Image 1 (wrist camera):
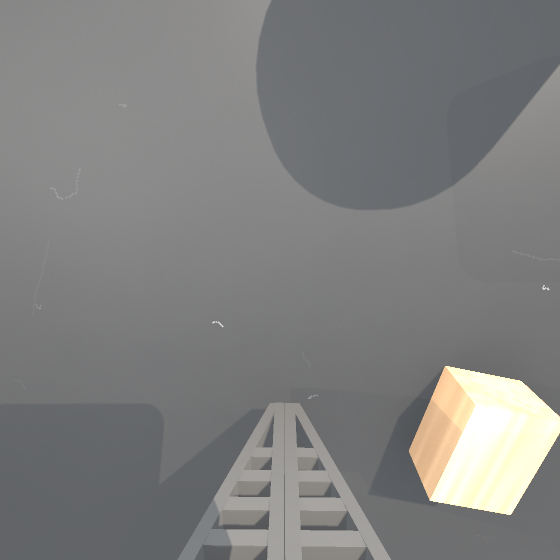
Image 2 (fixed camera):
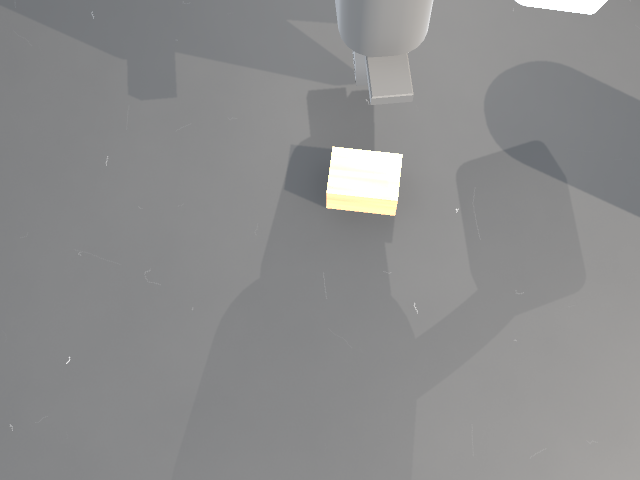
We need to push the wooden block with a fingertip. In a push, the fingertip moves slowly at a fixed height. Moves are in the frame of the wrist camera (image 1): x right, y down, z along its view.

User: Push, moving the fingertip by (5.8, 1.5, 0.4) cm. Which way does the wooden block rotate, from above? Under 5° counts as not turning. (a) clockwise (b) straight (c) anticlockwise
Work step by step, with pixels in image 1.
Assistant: The push goes from (284, 417) to (483, 464).
In image 1, it goes mostly right.
The center of mass is at (477, 438).
The push's line passes below the center of mass.
Pushing right, below the center of mass, turns it counterclockwise.
Answer: c

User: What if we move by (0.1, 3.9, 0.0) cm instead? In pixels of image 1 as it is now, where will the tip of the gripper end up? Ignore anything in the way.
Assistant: (288, 557)
